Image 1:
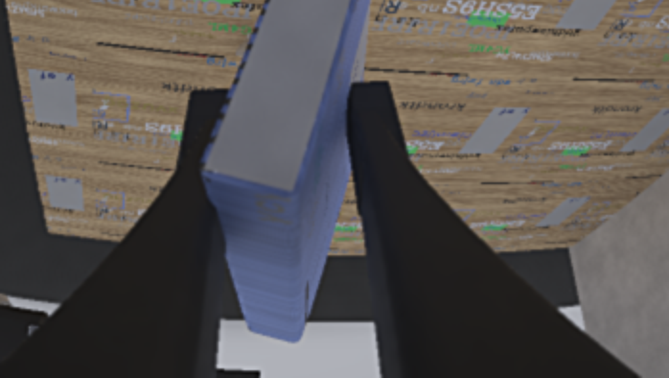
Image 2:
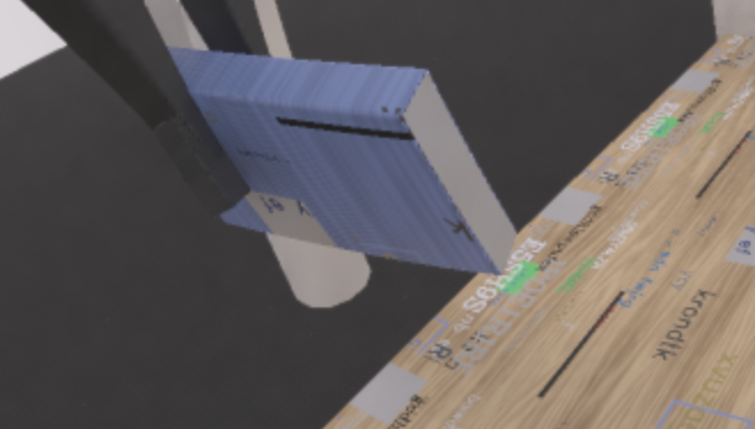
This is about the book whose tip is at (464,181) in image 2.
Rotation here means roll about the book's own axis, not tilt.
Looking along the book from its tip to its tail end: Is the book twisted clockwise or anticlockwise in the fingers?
Anticlockwise
